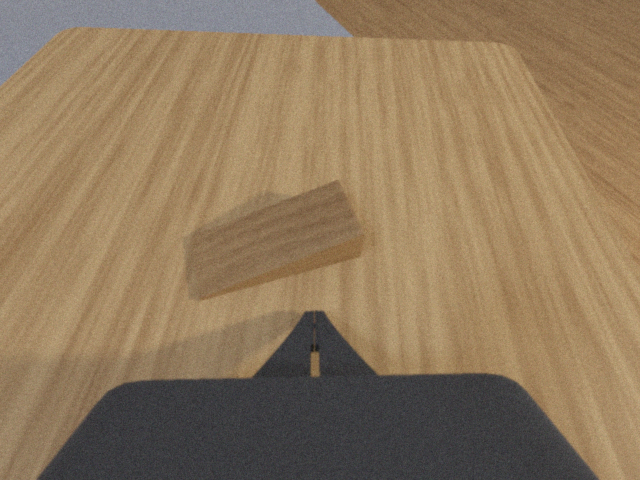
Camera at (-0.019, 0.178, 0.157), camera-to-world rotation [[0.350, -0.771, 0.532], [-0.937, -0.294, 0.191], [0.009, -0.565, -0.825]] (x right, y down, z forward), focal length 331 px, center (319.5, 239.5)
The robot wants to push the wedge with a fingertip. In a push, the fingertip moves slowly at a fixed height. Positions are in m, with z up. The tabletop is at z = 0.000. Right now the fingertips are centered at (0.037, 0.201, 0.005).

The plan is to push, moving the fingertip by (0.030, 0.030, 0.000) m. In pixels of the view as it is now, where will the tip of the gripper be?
(283, 246)

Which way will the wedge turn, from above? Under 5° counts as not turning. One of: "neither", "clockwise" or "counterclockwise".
clockwise

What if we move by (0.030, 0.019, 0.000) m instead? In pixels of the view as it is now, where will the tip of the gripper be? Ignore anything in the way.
(301, 253)

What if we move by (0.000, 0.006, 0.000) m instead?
(303, 309)

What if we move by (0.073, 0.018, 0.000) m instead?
(330, 197)
